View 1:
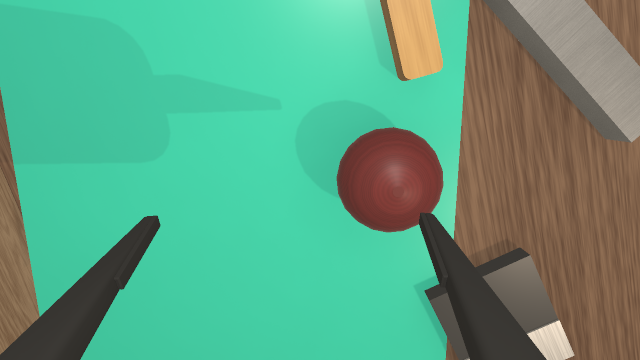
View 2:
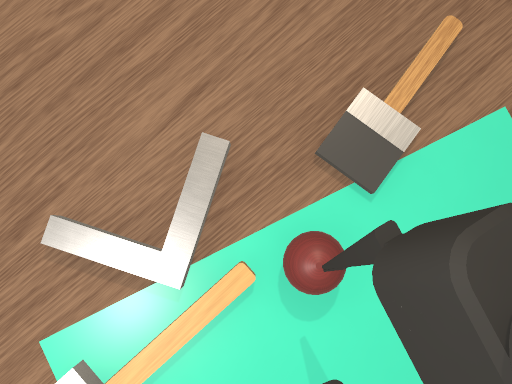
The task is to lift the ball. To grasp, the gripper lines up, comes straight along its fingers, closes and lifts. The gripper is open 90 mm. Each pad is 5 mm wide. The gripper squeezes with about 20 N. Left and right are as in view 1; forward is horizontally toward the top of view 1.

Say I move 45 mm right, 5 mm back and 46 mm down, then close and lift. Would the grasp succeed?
No.

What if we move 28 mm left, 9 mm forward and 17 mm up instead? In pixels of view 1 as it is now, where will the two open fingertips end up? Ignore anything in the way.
(40, 208) and (340, 205)

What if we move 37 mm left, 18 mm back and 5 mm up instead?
(52, 273) and (312, 271)

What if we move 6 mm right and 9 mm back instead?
(179, 244) and (436, 242)

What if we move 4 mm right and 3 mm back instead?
(172, 229) and (431, 227)
